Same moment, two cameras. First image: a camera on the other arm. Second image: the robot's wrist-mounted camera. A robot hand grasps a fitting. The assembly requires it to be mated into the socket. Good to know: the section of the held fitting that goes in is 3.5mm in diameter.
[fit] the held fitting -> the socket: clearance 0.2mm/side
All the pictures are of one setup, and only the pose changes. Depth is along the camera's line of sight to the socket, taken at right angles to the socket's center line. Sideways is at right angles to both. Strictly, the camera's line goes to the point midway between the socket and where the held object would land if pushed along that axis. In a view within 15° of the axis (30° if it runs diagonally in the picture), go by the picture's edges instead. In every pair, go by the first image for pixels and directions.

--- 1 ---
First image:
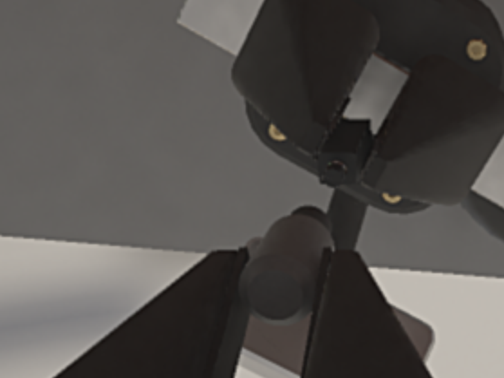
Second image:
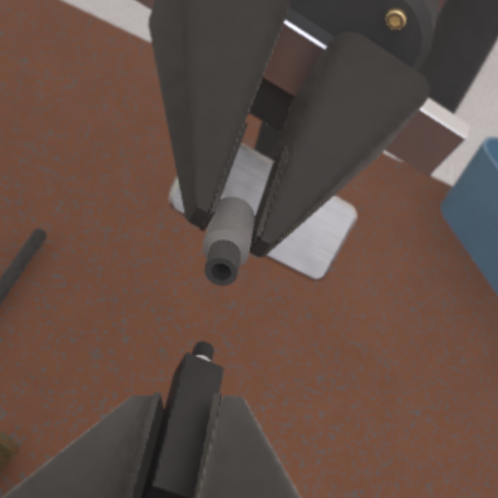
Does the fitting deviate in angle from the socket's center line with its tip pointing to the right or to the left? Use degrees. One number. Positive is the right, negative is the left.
0

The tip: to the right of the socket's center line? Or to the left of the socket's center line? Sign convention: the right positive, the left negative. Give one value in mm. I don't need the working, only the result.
0

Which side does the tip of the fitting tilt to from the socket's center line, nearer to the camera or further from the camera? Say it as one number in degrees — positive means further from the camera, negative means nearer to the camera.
0

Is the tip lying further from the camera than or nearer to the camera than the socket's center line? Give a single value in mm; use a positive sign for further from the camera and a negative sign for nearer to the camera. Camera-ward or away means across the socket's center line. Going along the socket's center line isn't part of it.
0
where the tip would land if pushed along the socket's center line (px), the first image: [309, 226]
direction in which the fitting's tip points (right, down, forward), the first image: [0.00, 0.38, -0.92]

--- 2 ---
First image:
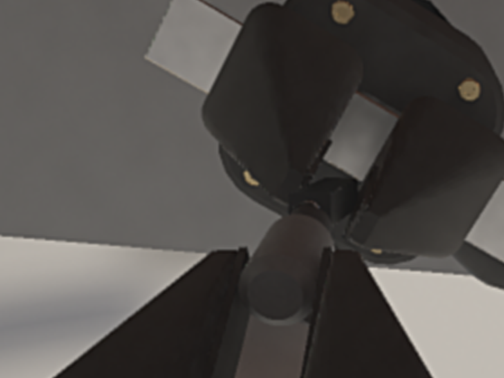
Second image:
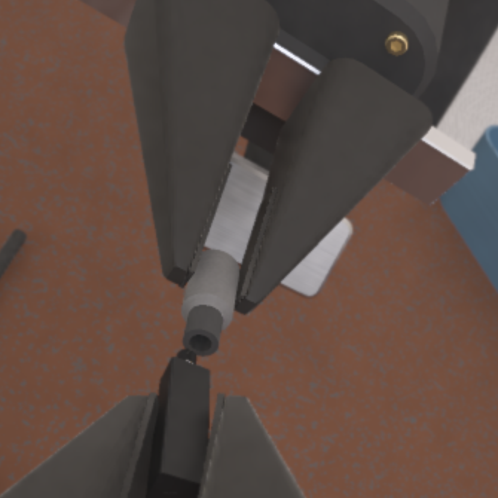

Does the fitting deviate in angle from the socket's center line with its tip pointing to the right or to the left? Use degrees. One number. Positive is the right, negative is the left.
-7

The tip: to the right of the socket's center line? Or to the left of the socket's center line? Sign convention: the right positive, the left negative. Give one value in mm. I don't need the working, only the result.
-2

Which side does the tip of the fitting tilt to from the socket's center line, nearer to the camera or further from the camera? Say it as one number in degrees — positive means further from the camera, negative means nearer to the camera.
-9

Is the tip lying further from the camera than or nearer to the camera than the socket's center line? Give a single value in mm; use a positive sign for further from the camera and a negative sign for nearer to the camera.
1
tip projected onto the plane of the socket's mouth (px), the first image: [295, 226]
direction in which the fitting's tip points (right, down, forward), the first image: [-0.03, 0.18, -0.98]

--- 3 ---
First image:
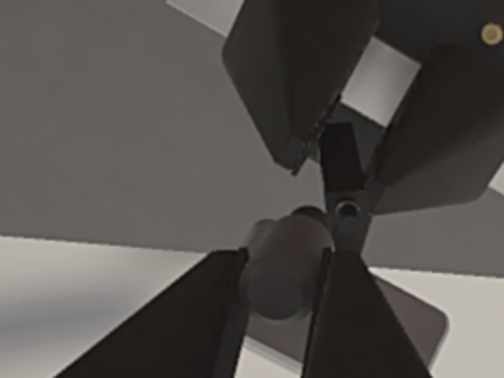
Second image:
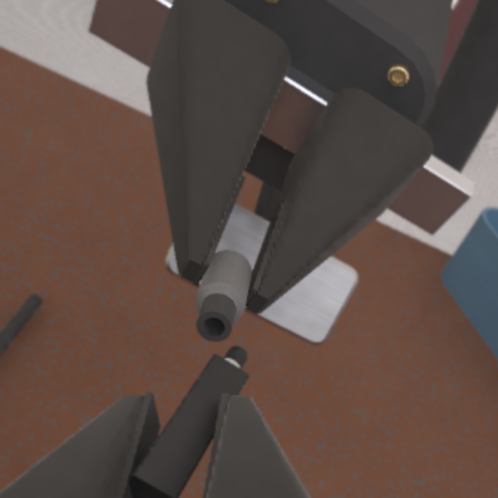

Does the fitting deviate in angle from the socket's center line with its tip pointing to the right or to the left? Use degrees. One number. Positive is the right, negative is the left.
15

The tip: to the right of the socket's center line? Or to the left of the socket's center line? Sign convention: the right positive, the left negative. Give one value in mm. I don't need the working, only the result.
5

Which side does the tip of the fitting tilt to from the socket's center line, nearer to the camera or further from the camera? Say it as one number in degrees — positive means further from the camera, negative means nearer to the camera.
5

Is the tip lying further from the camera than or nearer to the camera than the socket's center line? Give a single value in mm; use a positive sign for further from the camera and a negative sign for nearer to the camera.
1
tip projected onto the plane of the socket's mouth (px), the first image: [342, 246]
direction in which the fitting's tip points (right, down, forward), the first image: [0.19, 0.53, -0.82]
